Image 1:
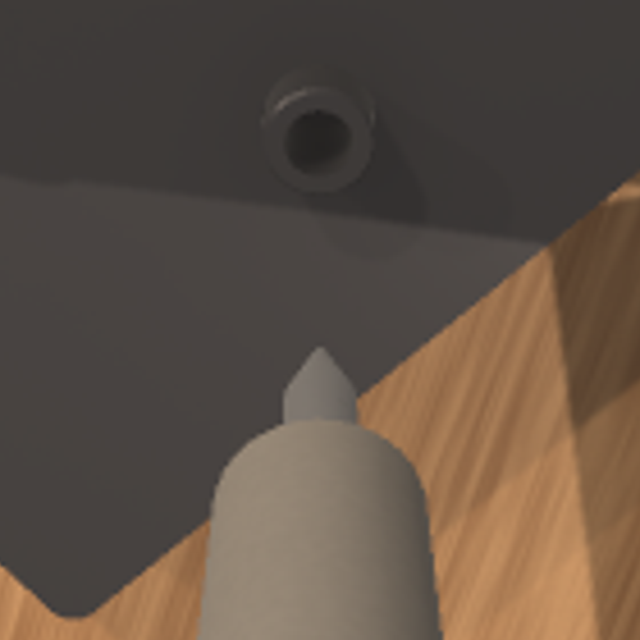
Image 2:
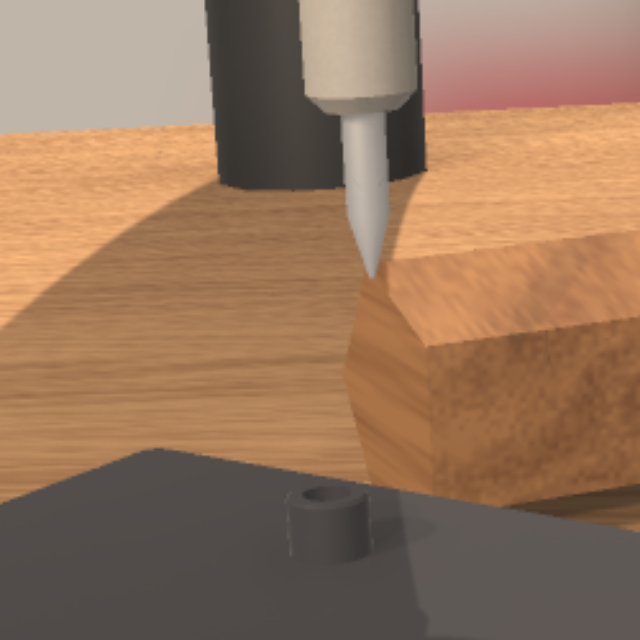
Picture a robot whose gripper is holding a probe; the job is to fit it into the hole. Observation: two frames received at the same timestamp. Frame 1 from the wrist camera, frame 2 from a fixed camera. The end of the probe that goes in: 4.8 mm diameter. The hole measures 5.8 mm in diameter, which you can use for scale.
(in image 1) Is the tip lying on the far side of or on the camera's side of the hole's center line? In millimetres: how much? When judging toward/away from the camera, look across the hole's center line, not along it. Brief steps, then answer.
Image 1: tip at [320, 352], hole at [319, 143]
Image 2: tip at [372, 276], hole at [327, 493]
Let g be the gap along the axis, d the offset away from image 1's camera, and s the offset to the right in image 1
s ≈ 0.1 mm
In image 1 it looks 14.4 mm out along the axis: 0.33 g + 0.94 d = 14.4
In image 2 it looks 23.7 mm out along the axis: 0.95 g + 0.04 d + 0.3 s = 23.7
Solving: g = 24.6 mm, d = 6.7 mm
Answer: far side, 6.7 mm

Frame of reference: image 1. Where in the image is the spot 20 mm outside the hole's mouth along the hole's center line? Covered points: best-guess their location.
[318, 237]

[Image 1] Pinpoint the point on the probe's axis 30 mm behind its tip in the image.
[320, 616]

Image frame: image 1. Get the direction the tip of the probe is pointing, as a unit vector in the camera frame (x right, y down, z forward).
[0.00, -0.28, 0.96]

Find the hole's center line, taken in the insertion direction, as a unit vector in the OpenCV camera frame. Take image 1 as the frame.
[0.00, -0.28, 0.96]

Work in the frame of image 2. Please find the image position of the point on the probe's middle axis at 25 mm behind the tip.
[358, 50]

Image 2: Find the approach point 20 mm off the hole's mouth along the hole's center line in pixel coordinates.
[315, 322]

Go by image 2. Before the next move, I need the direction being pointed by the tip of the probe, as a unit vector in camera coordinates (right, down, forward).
[0.07, 0.96, 0.26]

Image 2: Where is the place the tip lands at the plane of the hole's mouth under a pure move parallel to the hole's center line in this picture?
[384, 486]

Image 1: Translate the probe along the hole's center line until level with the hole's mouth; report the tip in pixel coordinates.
[320, 219]
